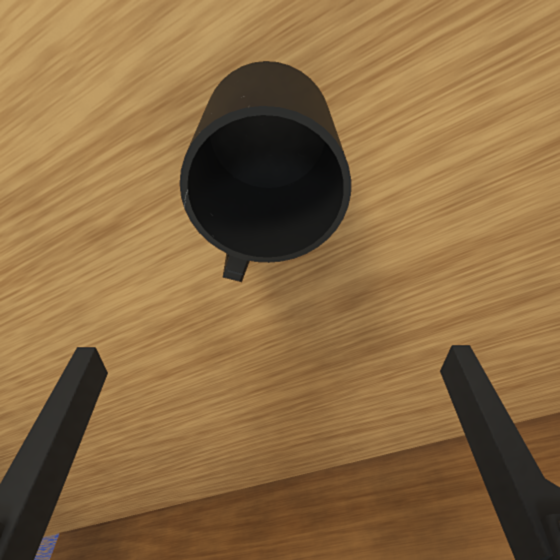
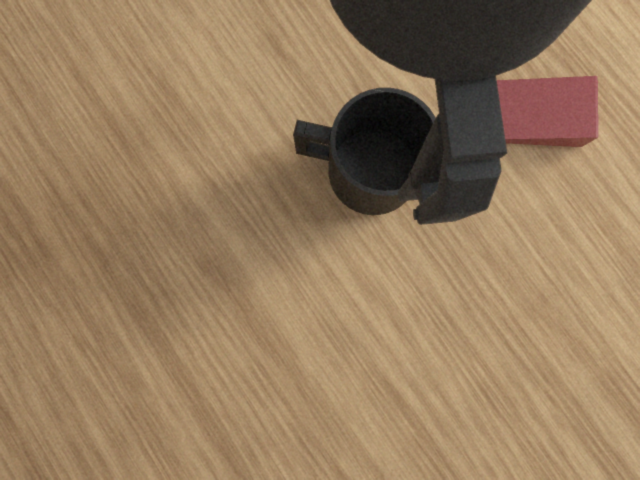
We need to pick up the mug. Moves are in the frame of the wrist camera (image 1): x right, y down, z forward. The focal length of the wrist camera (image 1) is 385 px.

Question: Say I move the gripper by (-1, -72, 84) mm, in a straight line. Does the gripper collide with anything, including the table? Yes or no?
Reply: No

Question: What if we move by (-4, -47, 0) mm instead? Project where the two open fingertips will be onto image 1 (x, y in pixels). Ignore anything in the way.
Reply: (90, 200) and (433, 200)

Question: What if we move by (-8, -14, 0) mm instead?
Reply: (74, 312) and (418, 311)

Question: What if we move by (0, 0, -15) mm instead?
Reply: (76, 372) and (469, 370)

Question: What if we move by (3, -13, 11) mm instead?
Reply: (127, 314) and (440, 313)
